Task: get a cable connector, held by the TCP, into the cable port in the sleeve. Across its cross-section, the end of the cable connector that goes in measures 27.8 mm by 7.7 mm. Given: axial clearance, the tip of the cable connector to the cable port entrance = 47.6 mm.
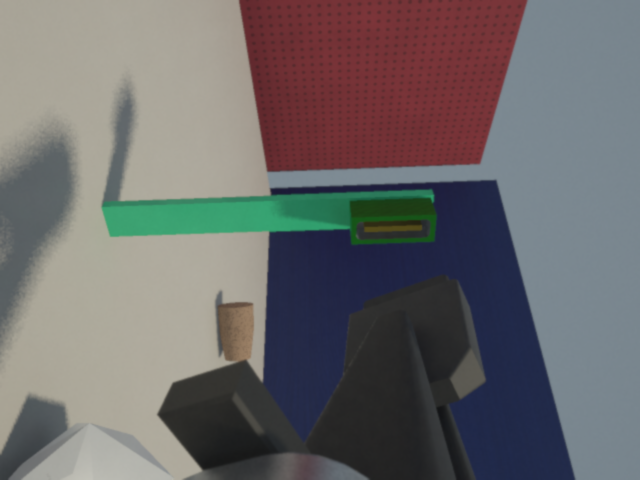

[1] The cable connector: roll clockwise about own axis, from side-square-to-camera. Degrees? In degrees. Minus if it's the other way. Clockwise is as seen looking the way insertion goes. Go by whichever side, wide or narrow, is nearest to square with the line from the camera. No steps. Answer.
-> -19.9
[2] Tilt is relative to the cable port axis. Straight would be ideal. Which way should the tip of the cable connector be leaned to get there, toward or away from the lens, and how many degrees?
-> Toward the lens, 7.8°
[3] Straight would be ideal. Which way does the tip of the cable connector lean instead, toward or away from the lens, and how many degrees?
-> Away from the lens, 7.8°
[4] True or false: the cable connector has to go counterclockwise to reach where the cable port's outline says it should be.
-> False.
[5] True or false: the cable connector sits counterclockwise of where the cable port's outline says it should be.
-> True.
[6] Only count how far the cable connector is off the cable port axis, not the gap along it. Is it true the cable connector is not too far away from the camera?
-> Yes
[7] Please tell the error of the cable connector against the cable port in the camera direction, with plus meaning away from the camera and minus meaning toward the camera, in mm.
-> -6.1 mm
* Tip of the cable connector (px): (407, 297)
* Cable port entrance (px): (393, 229)
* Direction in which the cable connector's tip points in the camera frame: [0.11, -0.46, 0.88]
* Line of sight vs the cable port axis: 33.8°
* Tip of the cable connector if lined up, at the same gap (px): (410, 311)
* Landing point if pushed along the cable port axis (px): (390, 216)
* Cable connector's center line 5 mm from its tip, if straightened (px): (410, 307)
